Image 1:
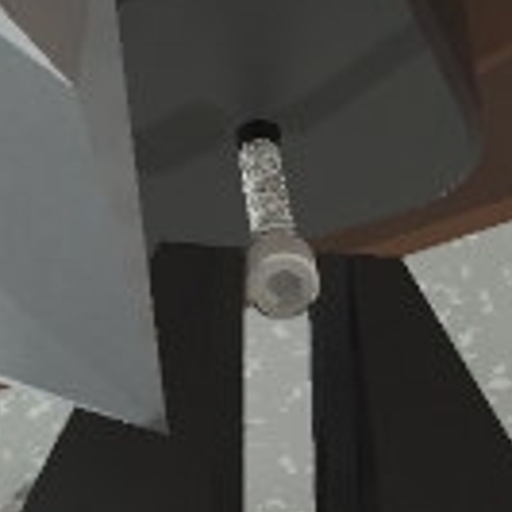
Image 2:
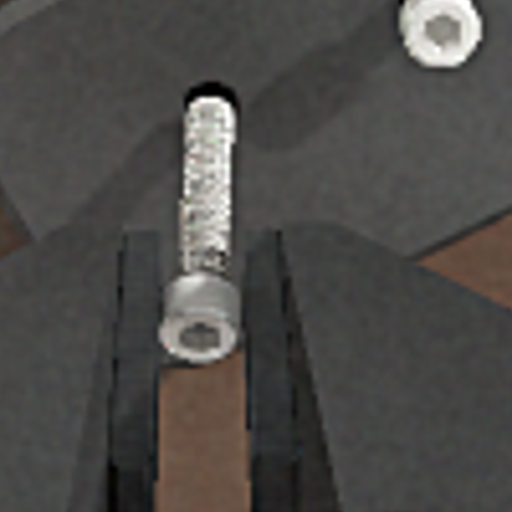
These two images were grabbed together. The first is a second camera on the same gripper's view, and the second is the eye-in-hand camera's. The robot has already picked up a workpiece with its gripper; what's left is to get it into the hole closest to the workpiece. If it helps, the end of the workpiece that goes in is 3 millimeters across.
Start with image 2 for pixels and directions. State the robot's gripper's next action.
Tilt the workpiece's tail end 3° right and 21° toward the camera, pivoting on its leading end. Then guide it straight in.
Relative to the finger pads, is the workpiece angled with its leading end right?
Yes
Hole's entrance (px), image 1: (259, 139)
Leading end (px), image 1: (259, 156)
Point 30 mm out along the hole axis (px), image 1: (260, 488)
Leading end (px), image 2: (210, 113)
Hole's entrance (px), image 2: (210, 107)
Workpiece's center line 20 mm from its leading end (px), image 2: (200, 337)
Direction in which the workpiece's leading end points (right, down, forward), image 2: [0.04, -0.60, 0.80]
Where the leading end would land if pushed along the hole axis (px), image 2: (210, 105)
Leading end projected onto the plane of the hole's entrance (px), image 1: (259, 141)
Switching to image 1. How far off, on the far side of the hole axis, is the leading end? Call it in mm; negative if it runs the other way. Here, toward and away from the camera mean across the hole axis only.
0.2
